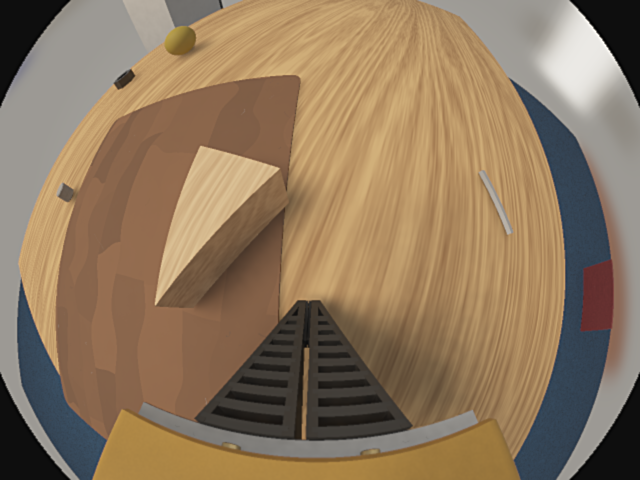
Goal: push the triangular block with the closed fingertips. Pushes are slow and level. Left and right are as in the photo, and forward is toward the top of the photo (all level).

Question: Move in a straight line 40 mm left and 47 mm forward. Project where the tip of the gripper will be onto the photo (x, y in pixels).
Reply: [242, 219]

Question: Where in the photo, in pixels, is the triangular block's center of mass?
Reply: [219, 215]

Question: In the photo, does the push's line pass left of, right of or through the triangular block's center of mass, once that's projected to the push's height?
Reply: Right of it

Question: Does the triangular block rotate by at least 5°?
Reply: Yes.

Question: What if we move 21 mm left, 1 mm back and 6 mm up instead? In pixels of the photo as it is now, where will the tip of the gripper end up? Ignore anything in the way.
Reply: [266, 305]

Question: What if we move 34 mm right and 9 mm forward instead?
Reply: [375, 285]
